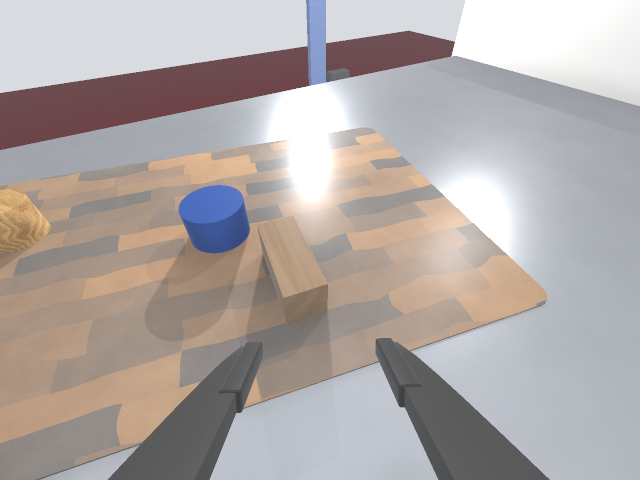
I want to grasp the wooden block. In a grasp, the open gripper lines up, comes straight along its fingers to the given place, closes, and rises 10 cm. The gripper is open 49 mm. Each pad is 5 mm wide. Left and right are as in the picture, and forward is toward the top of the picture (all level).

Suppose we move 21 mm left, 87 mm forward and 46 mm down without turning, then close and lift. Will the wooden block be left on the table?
No.

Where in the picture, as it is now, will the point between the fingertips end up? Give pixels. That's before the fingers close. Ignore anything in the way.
(292, 267)

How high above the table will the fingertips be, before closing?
21 mm
